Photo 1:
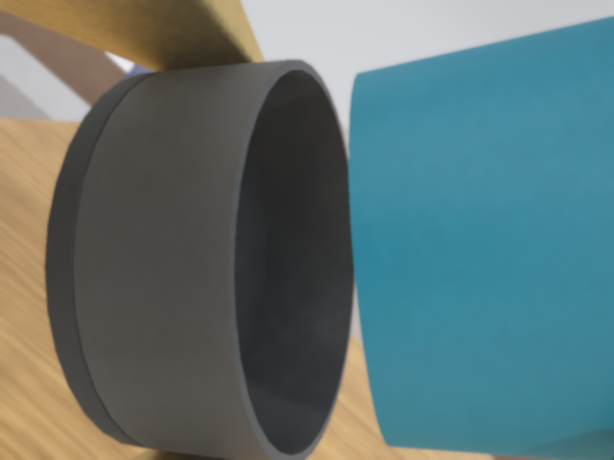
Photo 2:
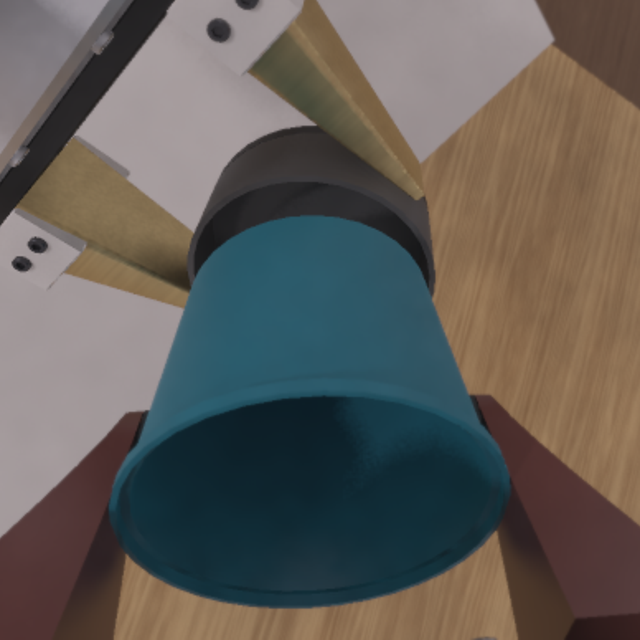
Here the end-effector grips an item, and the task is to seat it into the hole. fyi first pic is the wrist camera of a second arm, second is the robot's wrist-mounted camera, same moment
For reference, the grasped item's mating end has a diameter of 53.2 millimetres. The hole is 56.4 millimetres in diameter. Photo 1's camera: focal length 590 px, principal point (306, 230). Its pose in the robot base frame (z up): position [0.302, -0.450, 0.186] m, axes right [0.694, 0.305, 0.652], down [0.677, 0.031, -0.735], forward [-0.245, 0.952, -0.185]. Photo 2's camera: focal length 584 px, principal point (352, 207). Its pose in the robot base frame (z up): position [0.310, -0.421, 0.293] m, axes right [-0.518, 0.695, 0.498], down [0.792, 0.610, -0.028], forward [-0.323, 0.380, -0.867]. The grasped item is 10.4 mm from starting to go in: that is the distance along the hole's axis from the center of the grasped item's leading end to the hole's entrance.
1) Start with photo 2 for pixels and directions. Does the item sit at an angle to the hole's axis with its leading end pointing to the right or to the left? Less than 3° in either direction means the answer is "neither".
left

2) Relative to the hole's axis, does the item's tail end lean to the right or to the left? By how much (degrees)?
right, 7°

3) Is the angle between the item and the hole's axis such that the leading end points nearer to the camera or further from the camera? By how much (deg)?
further, 1°

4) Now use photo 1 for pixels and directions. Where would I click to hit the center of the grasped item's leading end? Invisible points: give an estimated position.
(380, 256)

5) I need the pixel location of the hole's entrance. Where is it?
(312, 259)

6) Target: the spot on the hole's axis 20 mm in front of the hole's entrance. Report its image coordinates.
(446, 261)

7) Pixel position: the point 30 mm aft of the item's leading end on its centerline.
(598, 239)

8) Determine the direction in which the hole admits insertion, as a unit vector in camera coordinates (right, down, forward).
[-0.95, 0.00, 0.31]

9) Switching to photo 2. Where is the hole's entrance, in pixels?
(311, 281)

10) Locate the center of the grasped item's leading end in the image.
(310, 312)

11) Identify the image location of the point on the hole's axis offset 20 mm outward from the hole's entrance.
(301, 345)

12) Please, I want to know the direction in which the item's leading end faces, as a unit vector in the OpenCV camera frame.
[-0.08, -0.56, 0.83]

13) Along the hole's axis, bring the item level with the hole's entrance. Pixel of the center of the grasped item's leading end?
(315, 281)

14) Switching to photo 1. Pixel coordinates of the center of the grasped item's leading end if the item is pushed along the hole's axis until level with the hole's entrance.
(313, 255)

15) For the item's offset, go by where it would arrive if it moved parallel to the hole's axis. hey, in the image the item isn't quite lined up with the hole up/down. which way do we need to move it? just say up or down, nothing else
down

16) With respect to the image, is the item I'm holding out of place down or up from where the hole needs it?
up

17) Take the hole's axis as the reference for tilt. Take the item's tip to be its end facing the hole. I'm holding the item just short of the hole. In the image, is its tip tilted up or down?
Down
